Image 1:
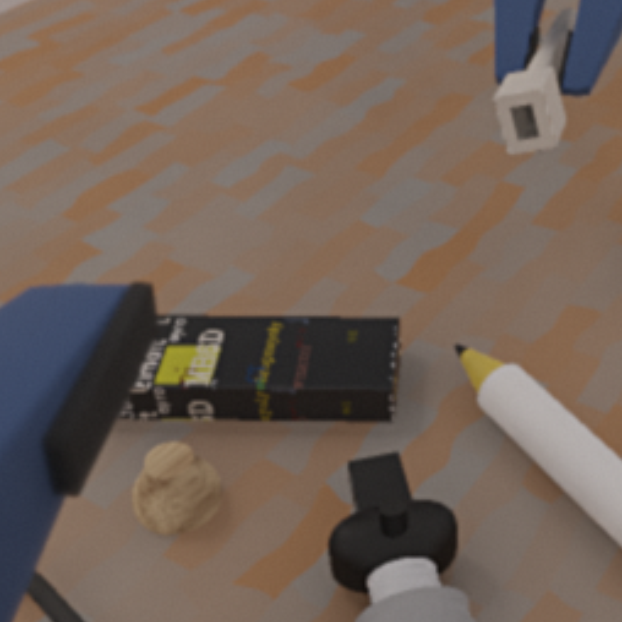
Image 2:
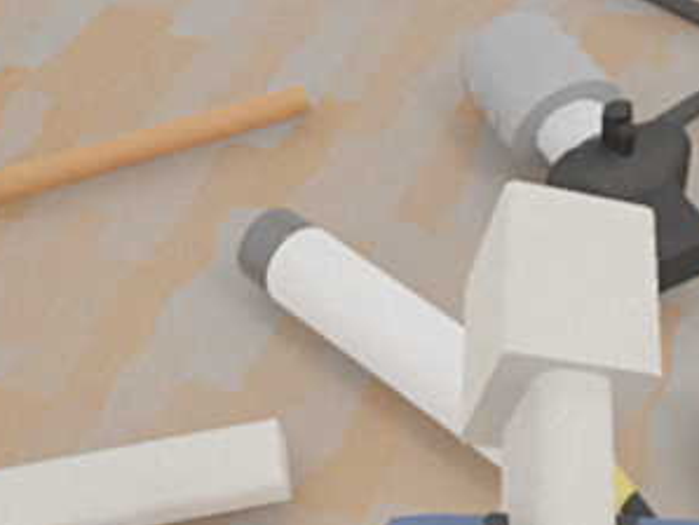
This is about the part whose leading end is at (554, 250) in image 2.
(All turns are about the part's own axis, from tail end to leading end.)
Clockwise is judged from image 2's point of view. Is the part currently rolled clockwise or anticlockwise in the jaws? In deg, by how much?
clockwise, 17 deg
